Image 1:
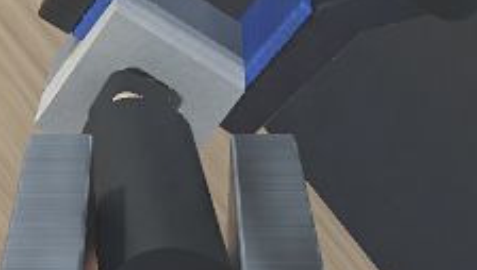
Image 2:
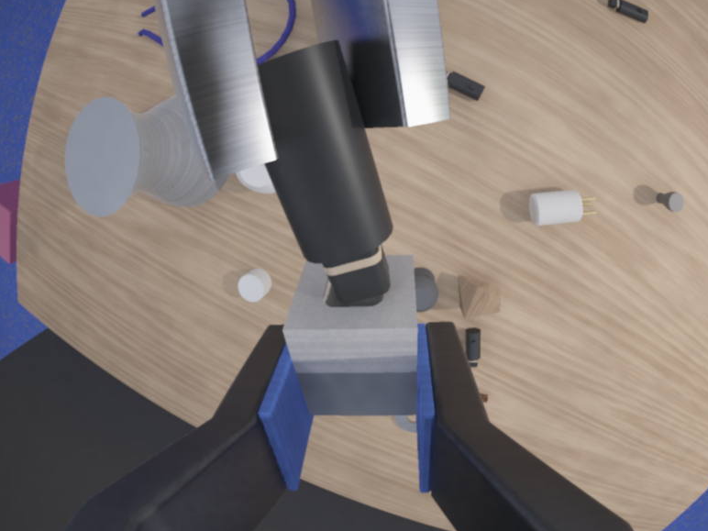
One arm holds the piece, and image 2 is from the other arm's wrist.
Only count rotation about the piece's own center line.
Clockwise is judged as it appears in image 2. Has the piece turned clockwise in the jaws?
Yes
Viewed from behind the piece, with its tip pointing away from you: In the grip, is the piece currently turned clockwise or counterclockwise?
Clockwise
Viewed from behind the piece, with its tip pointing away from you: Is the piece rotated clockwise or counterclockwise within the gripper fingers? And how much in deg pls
Clockwise, 29 degrees
